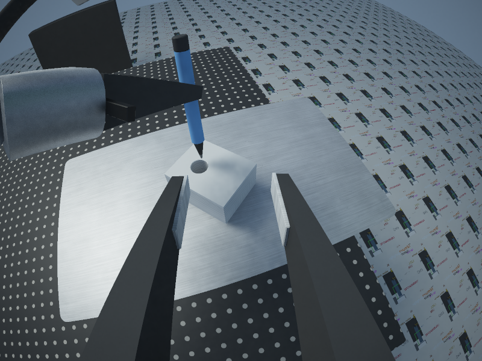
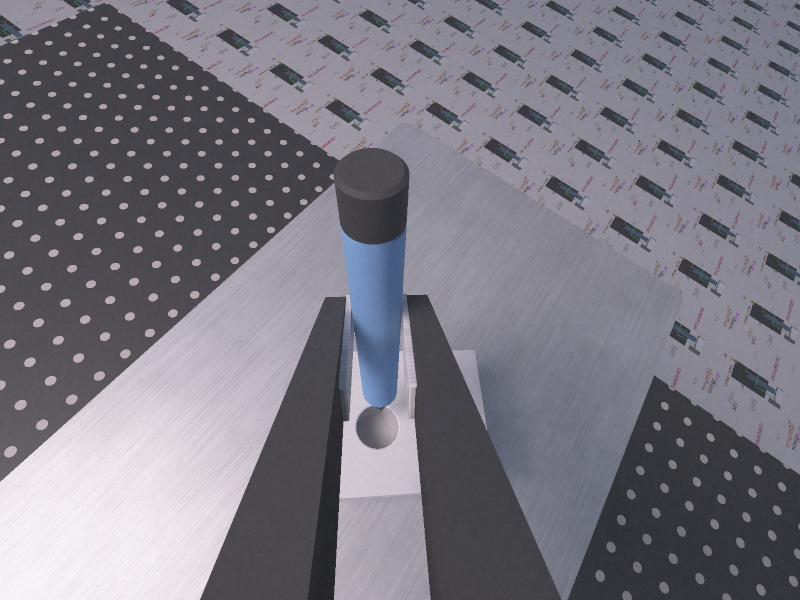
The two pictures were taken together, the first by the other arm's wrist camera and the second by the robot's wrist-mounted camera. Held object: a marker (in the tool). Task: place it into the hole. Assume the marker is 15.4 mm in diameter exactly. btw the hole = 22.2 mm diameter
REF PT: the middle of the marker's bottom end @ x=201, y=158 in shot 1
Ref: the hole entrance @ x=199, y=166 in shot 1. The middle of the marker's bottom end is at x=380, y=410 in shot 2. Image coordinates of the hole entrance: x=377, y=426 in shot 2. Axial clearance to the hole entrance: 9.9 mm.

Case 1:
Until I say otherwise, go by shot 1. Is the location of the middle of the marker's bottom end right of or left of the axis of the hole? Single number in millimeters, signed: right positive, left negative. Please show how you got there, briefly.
Lower end at x=201, y=158, hole at x=199, y=166
Gap along the axis ≈ 9.9 mm
Pushed straight in, it lands at x=202, y=163
Its miss has a component of 3.9 px right
Scale that way ≈ 0.8 px/mm
Offset = 3.9 / 0.8 = 4.9 mm
Answer: 4.9

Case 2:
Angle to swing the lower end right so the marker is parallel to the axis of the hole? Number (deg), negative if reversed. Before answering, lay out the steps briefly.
Lower end at x=201, y=158
50 mm back along its center line: x=194, y=123
If it were straight, that would be at x=195, y=127
The difference has a component of 0.1 px left
At about 0.91 px/mm, that's 0.1 / 0.91 = 0.1 mm
Its tail end leans asin(0.1 / 50) = 0° that way
Answer: 0

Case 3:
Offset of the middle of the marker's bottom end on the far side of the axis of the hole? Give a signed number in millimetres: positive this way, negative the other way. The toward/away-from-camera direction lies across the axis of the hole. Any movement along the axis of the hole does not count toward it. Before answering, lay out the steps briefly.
Lower end at x=201, y=158, hole at x=199, y=166
Gap along the axis ≈ 9.9 mm
Pushed straight in, it lands at x=202, y=163
Its miss has a component of 2.3 px away from the camera
Scale that way ≈ 0.6 px/mm
Offset = 2.3 / 0.6 = 3.8 mm
Answer: 3.8

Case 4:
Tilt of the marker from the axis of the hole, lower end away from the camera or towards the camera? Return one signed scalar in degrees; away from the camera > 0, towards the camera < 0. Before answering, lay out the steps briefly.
Lower end at x=201, y=158
50 mm back along its center line: x=194, y=123
If it were straight, that would be at x=195, y=127
The difference has a component of 4.9 px away from the camera
At about 0.58 px/mm, that's 4.9 / 0.58 = 8.4 mm
Its tail end leans asin(8.4 / 50) = 10° that way, so its lower end points towards the camera
Answer: -10
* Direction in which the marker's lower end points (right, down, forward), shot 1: [0.05, 0.71, 0.70]
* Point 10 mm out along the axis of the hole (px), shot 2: x=380, y=422
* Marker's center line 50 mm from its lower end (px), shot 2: x=379, y=370
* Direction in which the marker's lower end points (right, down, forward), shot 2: [-0.02, 0.53, 0.85]
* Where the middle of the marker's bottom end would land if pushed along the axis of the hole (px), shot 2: x=378, y=414

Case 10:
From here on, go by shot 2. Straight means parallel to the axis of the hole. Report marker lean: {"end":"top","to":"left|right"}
{"end":"top","to":"left"}

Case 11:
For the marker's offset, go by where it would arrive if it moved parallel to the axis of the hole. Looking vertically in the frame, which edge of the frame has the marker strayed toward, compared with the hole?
The top edge

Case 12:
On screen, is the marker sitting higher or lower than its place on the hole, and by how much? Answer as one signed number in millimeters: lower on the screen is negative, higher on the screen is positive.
+6.2 mm
